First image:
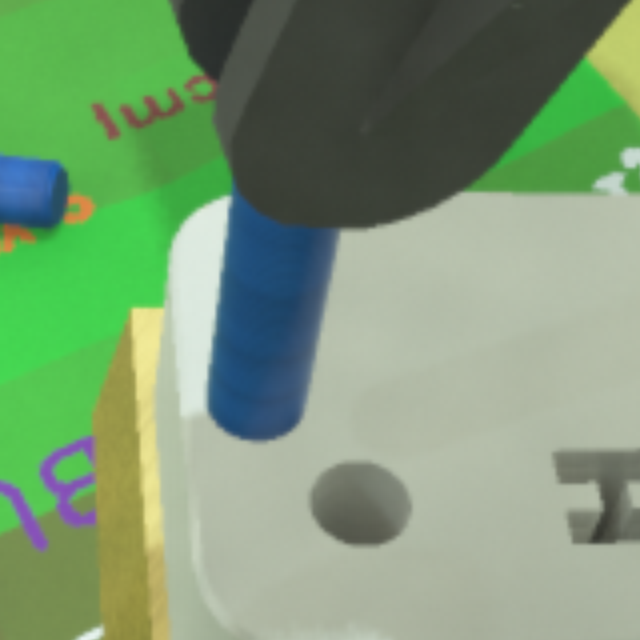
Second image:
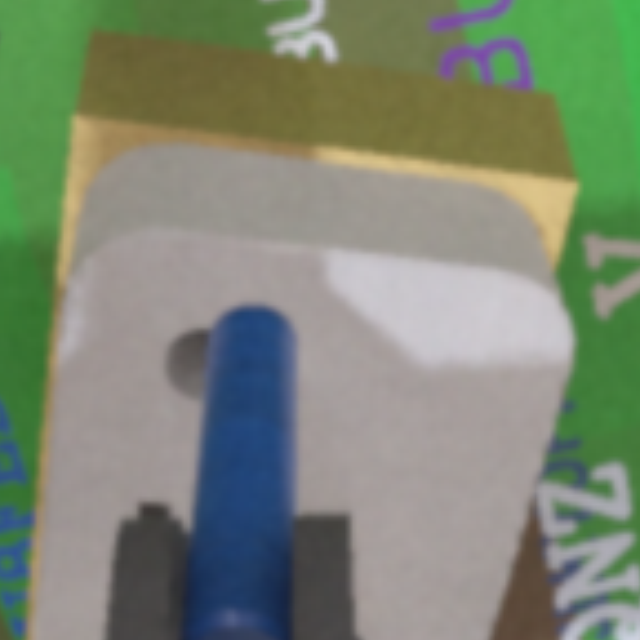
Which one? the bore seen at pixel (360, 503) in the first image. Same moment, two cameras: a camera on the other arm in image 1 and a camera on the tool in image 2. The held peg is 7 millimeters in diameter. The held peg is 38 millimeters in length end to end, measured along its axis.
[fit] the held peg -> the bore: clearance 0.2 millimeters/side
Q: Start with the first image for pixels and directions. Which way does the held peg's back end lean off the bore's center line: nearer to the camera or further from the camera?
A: Nearer
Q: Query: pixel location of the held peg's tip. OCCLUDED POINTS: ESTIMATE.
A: (255, 404)
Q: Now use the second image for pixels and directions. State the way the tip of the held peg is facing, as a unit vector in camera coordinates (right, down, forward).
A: [0.00, -0.48, 0.88]
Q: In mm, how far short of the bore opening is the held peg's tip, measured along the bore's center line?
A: 8.6 mm
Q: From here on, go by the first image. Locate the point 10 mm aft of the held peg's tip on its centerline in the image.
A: (269, 317)
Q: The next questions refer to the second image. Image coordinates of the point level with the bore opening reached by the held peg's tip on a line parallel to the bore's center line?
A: (251, 284)
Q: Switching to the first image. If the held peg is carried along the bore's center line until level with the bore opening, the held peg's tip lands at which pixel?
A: (242, 476)
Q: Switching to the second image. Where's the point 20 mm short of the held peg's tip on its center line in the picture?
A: (245, 485)
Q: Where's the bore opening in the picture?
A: (206, 365)
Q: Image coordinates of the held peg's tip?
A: (253, 338)
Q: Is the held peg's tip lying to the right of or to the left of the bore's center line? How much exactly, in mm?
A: 3.8 mm right
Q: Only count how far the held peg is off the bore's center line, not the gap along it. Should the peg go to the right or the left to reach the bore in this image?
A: The left
